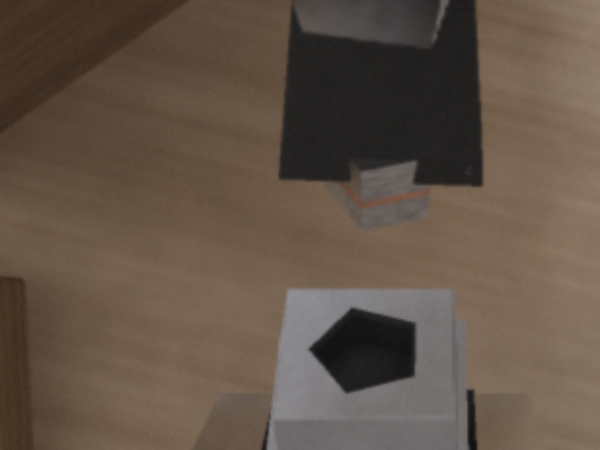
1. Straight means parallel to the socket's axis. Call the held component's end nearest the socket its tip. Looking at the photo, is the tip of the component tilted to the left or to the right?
To the left.
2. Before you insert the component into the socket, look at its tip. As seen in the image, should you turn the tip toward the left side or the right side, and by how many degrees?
The right side, 2 degrees
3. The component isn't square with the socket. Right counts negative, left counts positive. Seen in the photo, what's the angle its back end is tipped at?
-2°
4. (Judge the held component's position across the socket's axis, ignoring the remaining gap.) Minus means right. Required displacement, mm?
3 mm
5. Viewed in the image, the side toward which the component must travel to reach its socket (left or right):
Left
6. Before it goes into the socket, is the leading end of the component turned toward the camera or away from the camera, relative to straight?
away
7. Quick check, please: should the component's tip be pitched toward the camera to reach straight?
Yes
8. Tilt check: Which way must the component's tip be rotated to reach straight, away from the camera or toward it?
The tip must be rotated 5° toward the camera.
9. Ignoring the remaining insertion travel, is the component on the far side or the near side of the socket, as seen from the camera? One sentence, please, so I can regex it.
It is on the near side.
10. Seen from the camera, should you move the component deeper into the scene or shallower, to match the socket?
Deeper
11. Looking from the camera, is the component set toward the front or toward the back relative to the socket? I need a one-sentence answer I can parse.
It is set toward the front.
